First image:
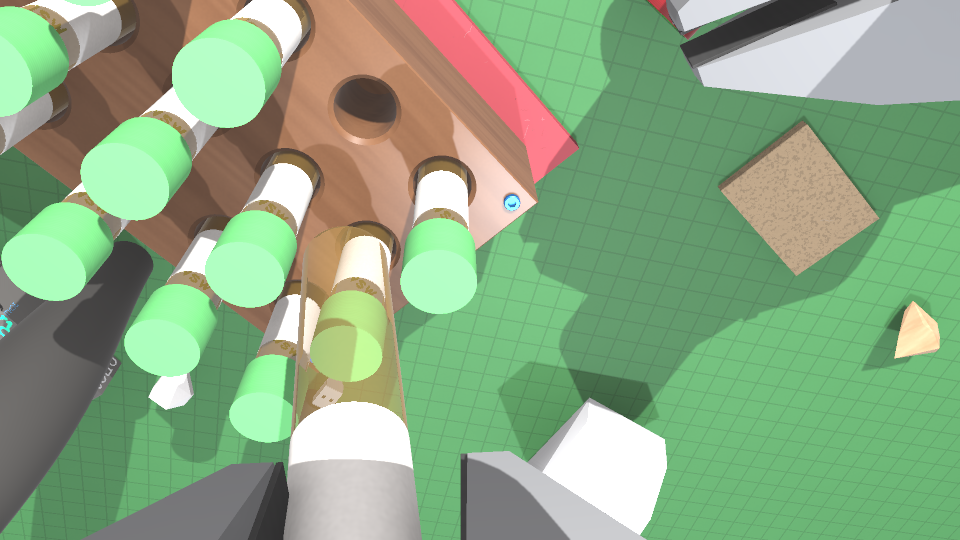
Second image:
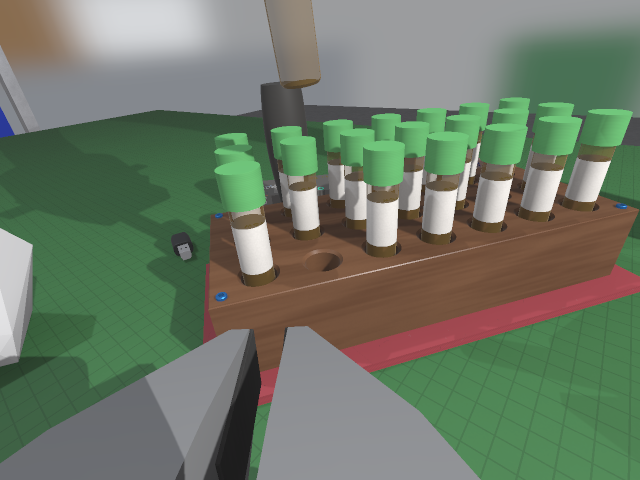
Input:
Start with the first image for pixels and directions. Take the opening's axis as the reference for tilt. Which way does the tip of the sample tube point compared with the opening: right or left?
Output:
Left

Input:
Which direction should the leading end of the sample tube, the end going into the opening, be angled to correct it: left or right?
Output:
right

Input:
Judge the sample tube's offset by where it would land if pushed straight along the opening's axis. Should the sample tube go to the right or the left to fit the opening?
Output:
It should go to the left.
